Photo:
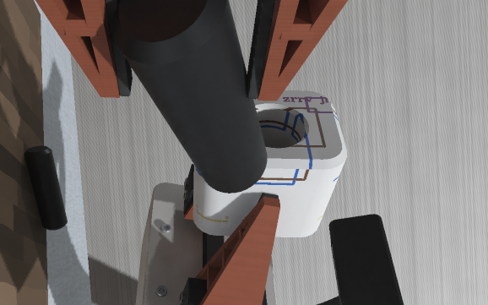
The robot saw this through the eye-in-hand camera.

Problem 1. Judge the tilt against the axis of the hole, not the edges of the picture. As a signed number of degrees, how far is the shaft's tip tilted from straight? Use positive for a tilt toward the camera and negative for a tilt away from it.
-25°
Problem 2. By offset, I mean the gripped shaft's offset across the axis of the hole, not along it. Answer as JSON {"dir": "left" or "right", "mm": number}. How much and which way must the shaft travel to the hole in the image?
{"dir": "right", "mm": 9}
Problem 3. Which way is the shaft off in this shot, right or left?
It's off to the left.
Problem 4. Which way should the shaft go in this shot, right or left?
It should go right.
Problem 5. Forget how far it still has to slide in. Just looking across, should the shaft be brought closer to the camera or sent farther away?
farther away
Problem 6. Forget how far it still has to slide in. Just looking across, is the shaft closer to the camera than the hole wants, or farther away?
closer
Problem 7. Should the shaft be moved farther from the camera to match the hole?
Yes
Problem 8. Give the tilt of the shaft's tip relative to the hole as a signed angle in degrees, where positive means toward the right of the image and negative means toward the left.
+12°
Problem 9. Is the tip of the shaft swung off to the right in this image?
Yes.
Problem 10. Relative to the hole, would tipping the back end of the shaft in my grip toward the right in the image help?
Yes
